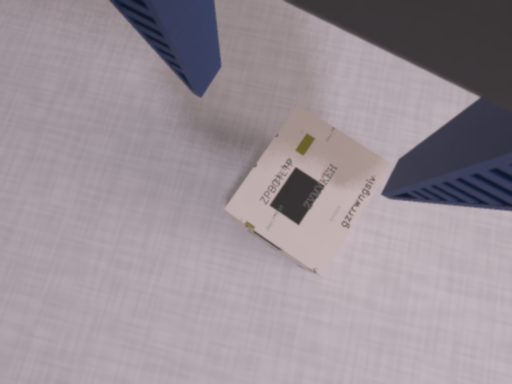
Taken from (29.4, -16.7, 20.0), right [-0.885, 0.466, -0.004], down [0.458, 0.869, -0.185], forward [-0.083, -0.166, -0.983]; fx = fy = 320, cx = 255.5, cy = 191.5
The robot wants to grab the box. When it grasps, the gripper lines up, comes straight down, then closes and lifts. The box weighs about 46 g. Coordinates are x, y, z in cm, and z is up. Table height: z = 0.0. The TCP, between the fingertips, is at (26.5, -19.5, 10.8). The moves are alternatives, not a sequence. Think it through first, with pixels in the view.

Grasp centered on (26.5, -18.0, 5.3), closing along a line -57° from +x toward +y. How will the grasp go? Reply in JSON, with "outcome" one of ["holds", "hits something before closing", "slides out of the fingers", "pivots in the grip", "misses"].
Open fingertips: (241, 165) and (358, 230)
Their height above the table: 5.3 cm
Way in: clear.
The fingers overlap it by 0.4 cm from their tips.
Width at the pads: 5.2 cm
Once gripped, the pads press on it about 5° from head-on.
Weight: about 46 g
Center of mass: (300, 196), 0.6 cm horizontally from the middle of where it's gripped
The pads can hold that.
Answer: {"outcome": "holds"}

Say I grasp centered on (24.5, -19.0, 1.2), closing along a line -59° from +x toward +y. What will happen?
Open fingertips: (268, 154) and (357, 206)
Their height above the table: 1.2 cm
Way in: clear.
The fingers overlap it by 4.5 cm from their tips.
Width at the pads: 5.2 cm
Once gripped, the pads press on it head-on.
Weight: about 46 g
Center of mass: (300, 196), 1.6 cm horizontally from the middle of where it's gripped
The pads can hold that.
Answer: It's held firmly, and lifts cleanly.

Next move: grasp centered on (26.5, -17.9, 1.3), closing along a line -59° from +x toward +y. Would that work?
Open fingertips: (247, 184) and (338, 239)
Their height above the table: 1.3 cm
Way in: clear.
The fingers overlap it by 4.4 cm from their tips.
Width at the pads: 5.2 cm
Once gripped, the pads press on it head-on.
Weight: about 46 g
Center of mass: (300, 196), 0.7 cm horizontally from the middle of where it's gripped
The pads can hold that.
Answer: Yes.
